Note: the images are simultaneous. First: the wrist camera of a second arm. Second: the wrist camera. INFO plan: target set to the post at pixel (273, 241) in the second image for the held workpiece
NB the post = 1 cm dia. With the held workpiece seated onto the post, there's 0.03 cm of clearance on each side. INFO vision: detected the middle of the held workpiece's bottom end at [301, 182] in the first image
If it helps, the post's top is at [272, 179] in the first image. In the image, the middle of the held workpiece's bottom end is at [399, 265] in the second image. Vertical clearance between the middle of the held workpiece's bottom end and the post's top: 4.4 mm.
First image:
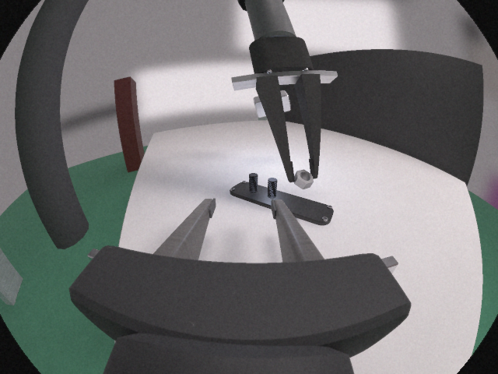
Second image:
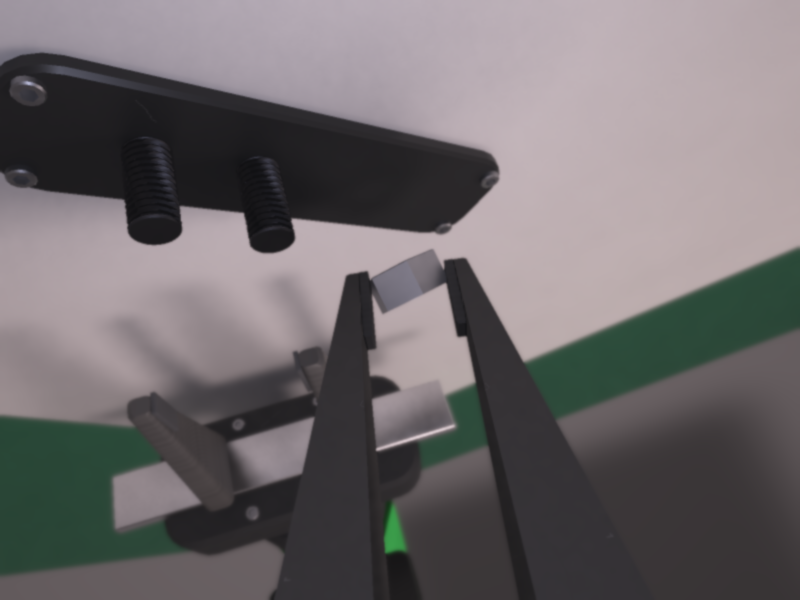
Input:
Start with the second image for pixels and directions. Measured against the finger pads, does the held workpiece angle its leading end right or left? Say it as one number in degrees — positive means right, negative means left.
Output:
-18
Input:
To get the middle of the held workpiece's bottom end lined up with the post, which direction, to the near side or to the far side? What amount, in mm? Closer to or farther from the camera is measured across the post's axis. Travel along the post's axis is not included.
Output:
near side, 16.3 mm
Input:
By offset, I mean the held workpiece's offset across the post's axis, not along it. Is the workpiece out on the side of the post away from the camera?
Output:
Yes
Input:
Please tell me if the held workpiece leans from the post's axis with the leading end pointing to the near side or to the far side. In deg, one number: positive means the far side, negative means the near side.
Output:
-23
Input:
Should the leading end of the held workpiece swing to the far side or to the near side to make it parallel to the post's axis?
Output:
far side
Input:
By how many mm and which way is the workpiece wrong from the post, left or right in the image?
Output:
25.7 mm right
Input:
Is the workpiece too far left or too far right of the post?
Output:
right
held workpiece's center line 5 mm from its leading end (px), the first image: [303, 178]
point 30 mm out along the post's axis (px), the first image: [273, 150]
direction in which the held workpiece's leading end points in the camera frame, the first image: [-0.19, 0.63, 0.75]
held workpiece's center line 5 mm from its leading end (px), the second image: [408, 284]
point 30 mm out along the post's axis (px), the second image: [300, 373]
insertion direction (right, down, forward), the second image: [-0.26, -0.87, 0.42]
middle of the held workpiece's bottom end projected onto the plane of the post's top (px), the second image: [394, 250]
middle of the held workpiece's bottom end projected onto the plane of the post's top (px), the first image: [301, 186]
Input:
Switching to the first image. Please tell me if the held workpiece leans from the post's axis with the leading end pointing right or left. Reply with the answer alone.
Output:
left
